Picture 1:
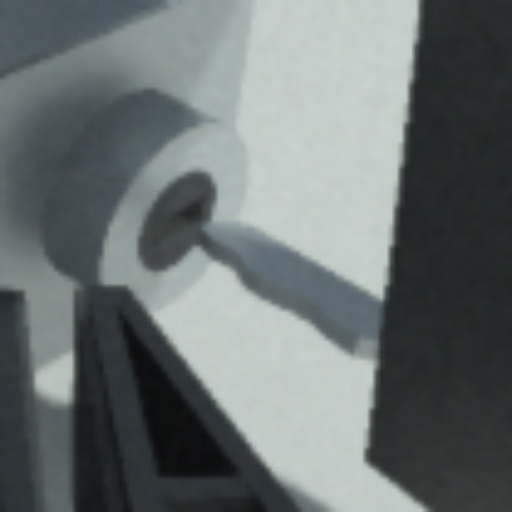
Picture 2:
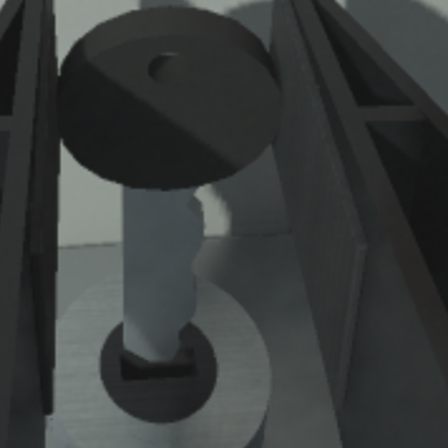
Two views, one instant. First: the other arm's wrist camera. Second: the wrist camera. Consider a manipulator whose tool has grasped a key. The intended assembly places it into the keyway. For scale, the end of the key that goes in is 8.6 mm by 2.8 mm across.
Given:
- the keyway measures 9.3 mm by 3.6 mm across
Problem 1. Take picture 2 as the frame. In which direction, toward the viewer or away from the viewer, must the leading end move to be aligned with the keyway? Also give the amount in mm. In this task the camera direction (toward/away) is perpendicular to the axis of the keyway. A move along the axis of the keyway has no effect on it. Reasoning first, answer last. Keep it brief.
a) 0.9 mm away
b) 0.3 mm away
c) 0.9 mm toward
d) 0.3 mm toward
Picture 2: leading end at (159, 350), keyway at (158, 365)
Picture 1: leading end at (206, 232), keyway at (177, 221)
Let g be the gap along the axis, d the offset away from picture 2's camera, and s the offset to the right in picture 2
s ≈ 0.1 mm
In picture 2 it looks 1.6 mm out along the axis: 0.5 g + 0.87 d = 1.6
In picture 1 it looks 3.8 mm out along the axis: 0.86 g + 0.27 d - 0.43 s = 3.8
Solving: g = 4.7 mm, d = -0.9 mm
Answer: a
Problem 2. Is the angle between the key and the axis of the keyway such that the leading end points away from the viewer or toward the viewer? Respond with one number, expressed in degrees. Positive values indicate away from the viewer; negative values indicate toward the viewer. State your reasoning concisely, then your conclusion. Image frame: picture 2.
If it were straight, the key would be seen about 31° from end-on
It's seen about 31° from end-on
Its tail end leans 31 - 31 = 0°
Answer: 0
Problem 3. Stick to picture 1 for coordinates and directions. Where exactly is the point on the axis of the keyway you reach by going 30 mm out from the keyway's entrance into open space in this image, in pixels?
(374, 338)
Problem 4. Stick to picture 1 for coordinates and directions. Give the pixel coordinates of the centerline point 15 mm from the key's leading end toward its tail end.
(303, 290)
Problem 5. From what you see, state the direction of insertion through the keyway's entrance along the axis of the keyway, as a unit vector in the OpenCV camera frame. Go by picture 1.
[-0.64, -0.43, 0.64]
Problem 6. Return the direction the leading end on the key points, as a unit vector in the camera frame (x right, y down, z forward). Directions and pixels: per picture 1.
[-0.64, -0.43, 0.64]
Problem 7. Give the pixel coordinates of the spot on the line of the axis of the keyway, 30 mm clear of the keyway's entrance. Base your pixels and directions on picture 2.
(162, 210)
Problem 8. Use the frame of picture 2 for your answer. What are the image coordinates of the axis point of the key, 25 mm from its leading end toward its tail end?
(163, 218)
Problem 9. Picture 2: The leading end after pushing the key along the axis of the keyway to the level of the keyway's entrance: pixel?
(158, 371)
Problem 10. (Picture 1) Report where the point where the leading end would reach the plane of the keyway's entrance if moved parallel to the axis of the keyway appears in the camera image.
(178, 216)
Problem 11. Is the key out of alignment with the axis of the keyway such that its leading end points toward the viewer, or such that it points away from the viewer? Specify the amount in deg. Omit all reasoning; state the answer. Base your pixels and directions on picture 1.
0 deg
